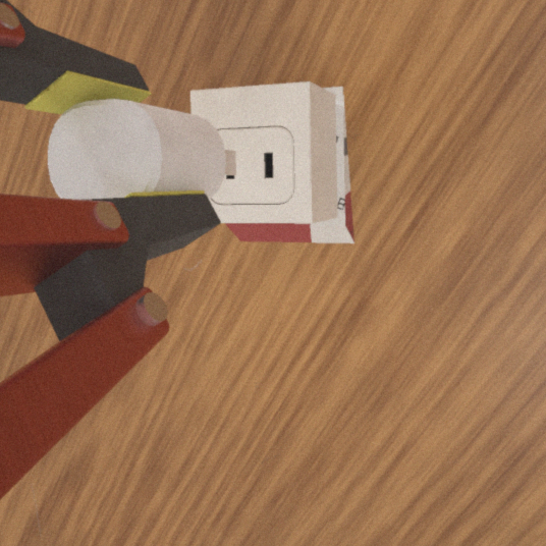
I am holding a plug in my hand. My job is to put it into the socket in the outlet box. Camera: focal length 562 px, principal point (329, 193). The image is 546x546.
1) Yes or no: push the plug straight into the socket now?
Yes. It's lined up and straight, so guide it straight in.
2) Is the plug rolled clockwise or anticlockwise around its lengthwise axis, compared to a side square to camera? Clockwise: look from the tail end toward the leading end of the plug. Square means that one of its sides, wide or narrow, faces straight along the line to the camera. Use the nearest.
Anticlockwise
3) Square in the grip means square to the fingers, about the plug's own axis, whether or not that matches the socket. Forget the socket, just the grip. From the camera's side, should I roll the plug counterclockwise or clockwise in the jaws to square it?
counterclockwise
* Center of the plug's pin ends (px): (212, 163)
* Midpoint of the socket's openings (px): (249, 166)
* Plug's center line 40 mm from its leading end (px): (110, 157)
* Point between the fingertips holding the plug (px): (158, 155)
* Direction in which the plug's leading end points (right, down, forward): [0.29, -0.02, 0.96]
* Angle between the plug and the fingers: 0.2 degrees
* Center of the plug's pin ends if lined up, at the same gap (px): (212, 163)
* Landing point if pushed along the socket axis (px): (248, 166)
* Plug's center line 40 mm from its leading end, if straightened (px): (110, 157)
